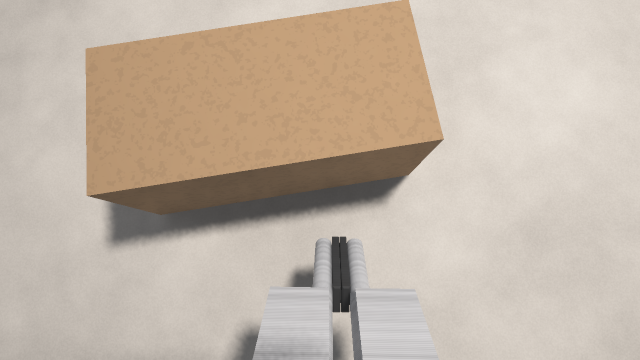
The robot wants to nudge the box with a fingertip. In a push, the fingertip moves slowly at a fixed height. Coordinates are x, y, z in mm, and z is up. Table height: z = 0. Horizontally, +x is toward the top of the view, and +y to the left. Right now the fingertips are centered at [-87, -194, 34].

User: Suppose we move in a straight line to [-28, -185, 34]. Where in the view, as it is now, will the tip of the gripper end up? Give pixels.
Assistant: [312, 92]

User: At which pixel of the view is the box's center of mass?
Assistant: [269, 120]

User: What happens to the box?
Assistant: It slides, and turns counterclockwise by about 25° (seen from above).

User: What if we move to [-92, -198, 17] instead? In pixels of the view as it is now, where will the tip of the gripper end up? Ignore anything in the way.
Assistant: [346, 262]

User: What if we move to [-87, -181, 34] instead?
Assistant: [300, 247]

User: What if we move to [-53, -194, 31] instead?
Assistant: [337, 156]

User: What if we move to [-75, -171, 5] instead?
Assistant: [283, 222]

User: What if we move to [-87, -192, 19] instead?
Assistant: [331, 248]
